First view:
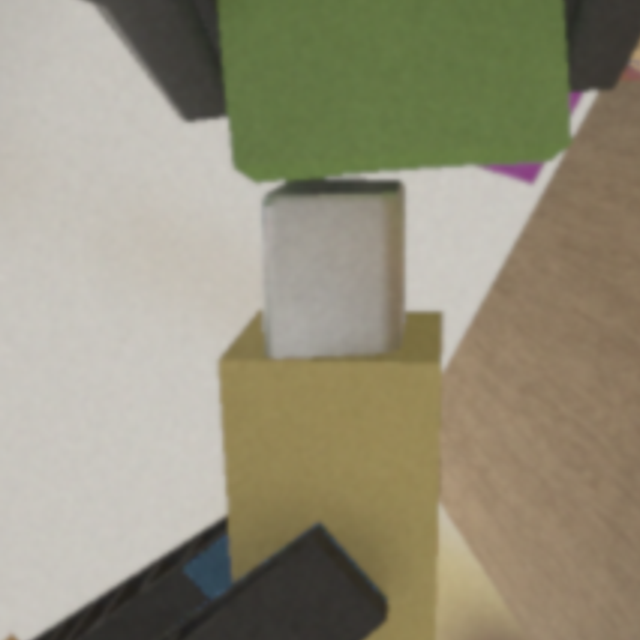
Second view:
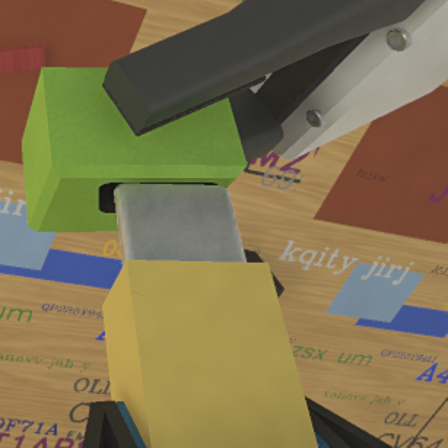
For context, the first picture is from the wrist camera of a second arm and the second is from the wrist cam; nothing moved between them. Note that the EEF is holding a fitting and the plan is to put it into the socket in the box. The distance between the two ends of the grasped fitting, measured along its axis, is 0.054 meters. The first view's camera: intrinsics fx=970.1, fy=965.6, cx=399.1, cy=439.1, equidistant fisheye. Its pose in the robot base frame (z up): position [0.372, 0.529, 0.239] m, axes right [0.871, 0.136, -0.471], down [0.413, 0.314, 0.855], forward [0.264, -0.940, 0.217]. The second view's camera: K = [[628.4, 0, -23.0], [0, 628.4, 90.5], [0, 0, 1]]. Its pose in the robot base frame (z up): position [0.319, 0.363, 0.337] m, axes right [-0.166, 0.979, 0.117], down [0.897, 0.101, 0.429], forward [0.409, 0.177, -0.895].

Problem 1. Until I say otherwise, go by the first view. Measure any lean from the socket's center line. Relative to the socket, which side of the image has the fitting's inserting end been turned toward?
Right
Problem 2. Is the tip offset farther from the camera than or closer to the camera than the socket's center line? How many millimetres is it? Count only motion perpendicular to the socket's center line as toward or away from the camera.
2 mm closer
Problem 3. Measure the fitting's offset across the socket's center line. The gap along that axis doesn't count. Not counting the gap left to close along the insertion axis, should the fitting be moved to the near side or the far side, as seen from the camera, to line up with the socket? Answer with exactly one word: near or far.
far
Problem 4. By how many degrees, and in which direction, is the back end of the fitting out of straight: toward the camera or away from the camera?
3°, away from the camera
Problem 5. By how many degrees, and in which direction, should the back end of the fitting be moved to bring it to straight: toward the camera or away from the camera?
3°, toward the camera
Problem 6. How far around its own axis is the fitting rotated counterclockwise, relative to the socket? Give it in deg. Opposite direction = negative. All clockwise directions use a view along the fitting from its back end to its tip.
3
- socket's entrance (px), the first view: [360, 170]
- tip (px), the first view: [338, 185]
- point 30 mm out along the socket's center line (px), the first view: [382, 427]
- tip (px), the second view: [163, 200]
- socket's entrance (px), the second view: [149, 198]
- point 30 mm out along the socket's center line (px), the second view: [180, 361]
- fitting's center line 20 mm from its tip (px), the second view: [181, 304]
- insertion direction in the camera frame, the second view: [-0.03, -0.85, 0.53]
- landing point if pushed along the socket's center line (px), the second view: [161, 193]
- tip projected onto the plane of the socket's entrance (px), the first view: [337, 172]
